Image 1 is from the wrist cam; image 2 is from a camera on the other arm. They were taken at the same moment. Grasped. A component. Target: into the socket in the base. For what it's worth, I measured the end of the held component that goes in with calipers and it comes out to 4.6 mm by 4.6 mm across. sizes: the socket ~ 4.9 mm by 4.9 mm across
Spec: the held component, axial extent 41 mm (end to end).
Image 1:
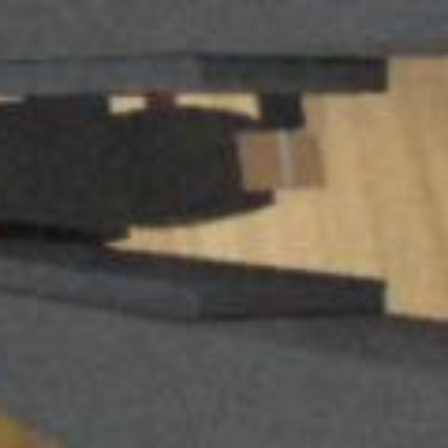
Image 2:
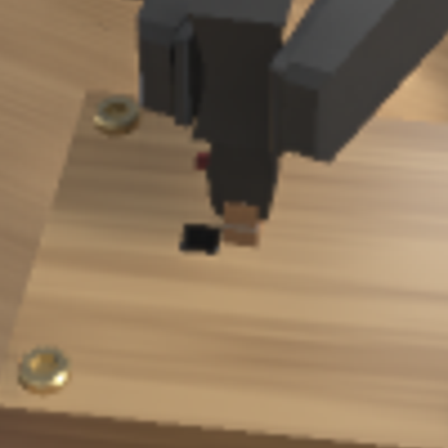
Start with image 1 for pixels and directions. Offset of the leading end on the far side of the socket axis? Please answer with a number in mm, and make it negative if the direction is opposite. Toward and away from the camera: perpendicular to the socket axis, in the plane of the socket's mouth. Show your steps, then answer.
Image 1: leading end at [302, 166], socket at [278, 104]
Image 2: leading end at [244, 234], socket at [201, 239]
Let g be the gap along the axis, d the offset away from image 1's camera, and s the offset downward in image 1
s ≈ 5.0 mm
In image 1 it looks -1.8 mm out along the axis: 0.76 g + 0.65 d - 0.01 s = -1.8
In image 2 it looks 0.4 mm out along the axis: 0.69 g - 0.65 d - 0.31 s = 0.4
Solving: g = 0.1 mm, d = -2.9 mm
So: -2.9
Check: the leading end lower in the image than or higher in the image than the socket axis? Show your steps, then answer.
Leading end at [302, 166], socket at [278, 104]
Gap along the axis ≈ 0.2 mm
Pushed straight in, it lands at [304, 166]
Its miss has a component of 62.4 px down in the image
Scale that way ≈ 12.6 px/mm
Offset = 62.4 / 12.6 = 5.0 mm
So: Lower
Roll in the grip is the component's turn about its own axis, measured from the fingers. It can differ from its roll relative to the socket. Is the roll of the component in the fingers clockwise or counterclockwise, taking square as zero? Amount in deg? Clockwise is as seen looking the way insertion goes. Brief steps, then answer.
Across its leading end, its midline runs from [297, 138] to [307, 194]
Square in the fingers, that would run from [302, 137] to [302, 195]
So it's rolled about 14° counterclockwise
So: 14 degrees counterclockwise
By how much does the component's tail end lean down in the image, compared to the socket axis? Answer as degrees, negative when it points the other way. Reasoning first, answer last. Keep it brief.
Leading end at [302, 166]
20 mm back along its center line: [85, 168]
If it were straight, that would be at [85, 168]
The difference has a component of 0.1 px down in the image
At about 13.37 px/mm, that's 0.1 / 13.37 = 0.0 mm
Its tail end leans asin(0.0 / 20) = 0° that way
So: 0
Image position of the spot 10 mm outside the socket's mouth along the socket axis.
[174, 103]
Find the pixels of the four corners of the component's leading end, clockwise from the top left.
[278, 144], [318, 131], [328, 189], [287, 200]
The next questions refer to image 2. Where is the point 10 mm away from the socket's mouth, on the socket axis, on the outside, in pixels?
[199, 184]
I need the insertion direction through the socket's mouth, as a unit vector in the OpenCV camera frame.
[-0.03, 0.79, 0.61]
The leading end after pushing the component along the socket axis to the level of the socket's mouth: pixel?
[244, 235]
